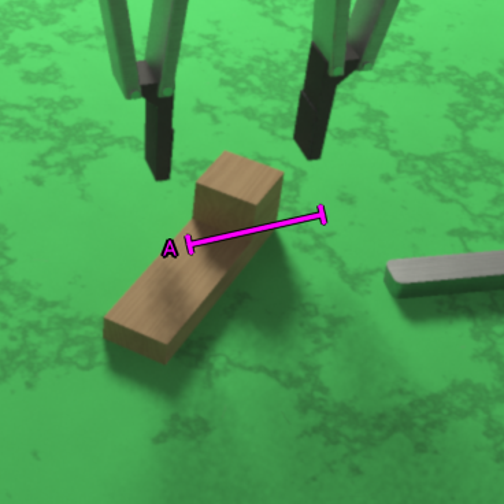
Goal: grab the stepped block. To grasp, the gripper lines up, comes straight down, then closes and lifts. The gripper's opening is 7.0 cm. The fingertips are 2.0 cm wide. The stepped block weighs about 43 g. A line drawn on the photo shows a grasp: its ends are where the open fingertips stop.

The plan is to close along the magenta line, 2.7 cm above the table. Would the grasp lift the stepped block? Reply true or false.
false
